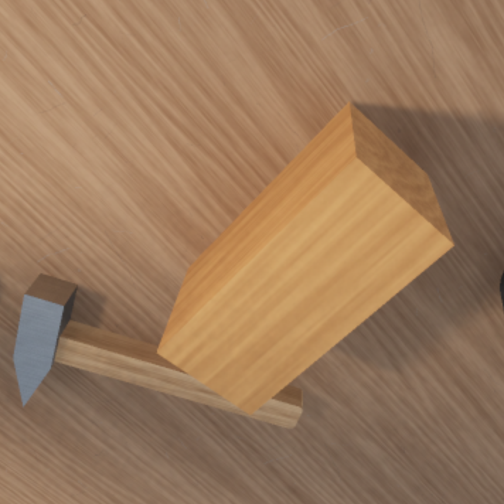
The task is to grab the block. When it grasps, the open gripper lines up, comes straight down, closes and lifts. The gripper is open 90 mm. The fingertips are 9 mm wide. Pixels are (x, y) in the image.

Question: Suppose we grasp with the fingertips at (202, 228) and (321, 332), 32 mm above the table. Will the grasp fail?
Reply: No.
